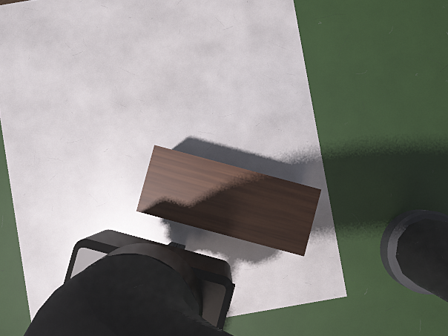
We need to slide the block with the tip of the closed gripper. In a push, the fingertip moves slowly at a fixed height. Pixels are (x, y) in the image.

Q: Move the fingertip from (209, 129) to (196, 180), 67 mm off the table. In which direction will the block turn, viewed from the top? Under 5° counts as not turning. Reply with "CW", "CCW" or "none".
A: CCW
